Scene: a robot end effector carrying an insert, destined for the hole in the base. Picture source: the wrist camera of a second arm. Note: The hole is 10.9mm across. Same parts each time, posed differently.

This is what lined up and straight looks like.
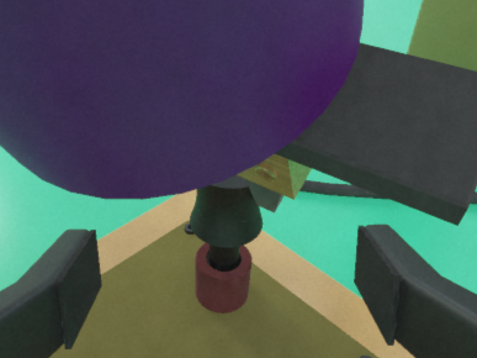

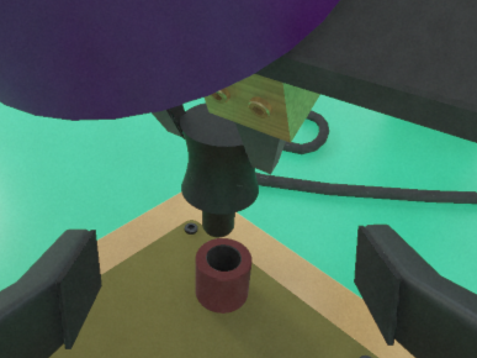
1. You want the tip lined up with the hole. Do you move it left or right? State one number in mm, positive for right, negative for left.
2.3

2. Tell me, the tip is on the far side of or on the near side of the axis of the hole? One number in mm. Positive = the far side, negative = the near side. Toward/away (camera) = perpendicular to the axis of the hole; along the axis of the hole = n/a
-0.3

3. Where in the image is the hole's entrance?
[223, 257]

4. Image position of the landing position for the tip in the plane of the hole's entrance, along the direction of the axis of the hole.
[216, 258]

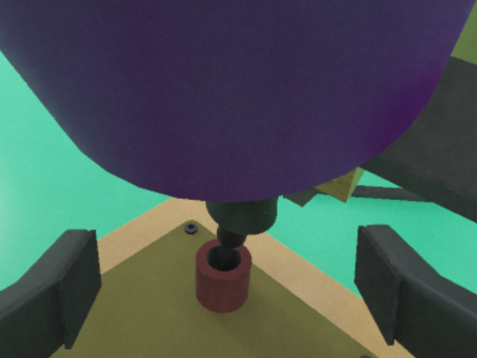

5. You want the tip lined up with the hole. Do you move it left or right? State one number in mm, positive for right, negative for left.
-1.6

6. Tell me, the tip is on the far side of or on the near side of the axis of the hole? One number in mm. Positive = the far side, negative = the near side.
4.1

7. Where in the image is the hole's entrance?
[223, 257]

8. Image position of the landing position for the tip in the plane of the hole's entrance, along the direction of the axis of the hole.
[229, 248]

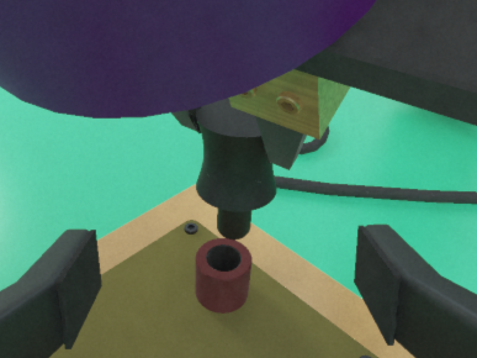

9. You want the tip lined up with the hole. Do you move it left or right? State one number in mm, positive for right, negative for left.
-2.3

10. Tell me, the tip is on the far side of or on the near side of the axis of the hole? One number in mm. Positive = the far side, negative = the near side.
-4.5

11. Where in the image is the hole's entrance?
[223, 257]

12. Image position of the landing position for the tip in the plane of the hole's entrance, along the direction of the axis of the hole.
[230, 269]

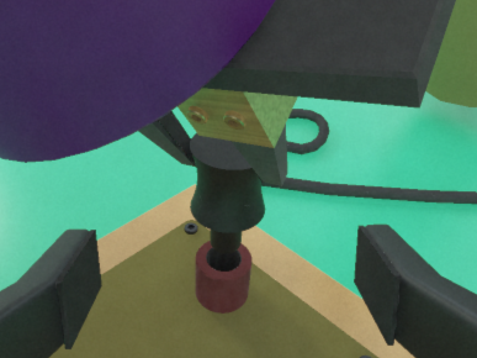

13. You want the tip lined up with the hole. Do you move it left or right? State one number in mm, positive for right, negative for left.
-0.2

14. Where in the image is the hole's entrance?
[223, 257]

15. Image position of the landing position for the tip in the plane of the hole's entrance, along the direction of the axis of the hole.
[224, 257]

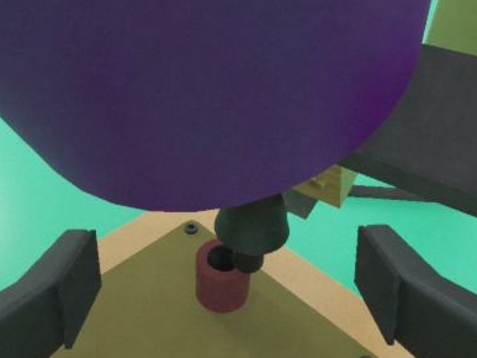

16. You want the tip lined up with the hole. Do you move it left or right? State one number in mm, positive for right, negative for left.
-7.7

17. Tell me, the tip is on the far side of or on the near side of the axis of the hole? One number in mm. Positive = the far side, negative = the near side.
-3.7

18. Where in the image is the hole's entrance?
[223, 257]

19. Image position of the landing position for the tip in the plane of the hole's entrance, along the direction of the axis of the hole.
[246, 268]

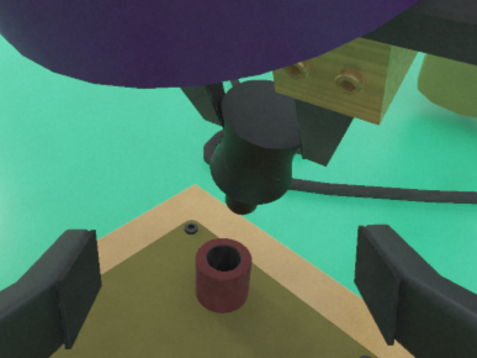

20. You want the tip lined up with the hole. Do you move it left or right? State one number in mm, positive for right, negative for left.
-3.9

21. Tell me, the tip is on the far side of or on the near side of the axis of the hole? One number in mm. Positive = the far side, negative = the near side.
0.5

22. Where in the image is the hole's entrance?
[223, 257]

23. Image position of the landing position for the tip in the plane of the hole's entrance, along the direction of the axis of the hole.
[235, 257]

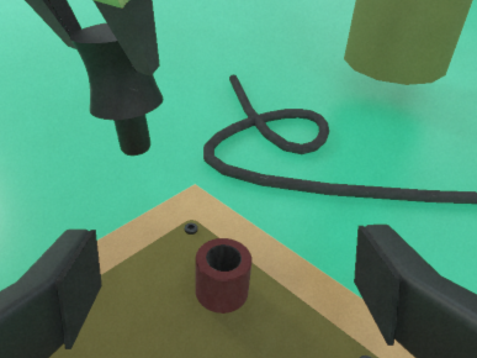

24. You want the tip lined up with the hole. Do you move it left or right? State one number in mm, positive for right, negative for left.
27.4

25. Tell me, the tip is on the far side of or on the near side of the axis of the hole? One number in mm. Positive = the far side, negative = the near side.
21.2

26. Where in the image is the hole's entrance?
[223, 257]

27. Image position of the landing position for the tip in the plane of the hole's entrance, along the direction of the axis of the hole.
[142, 215]
